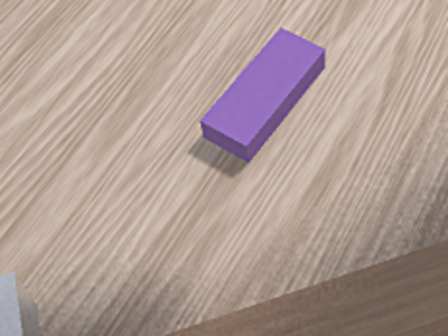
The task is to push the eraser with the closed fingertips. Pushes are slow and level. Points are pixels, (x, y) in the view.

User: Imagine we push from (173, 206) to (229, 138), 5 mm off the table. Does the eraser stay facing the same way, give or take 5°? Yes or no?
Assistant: Yes
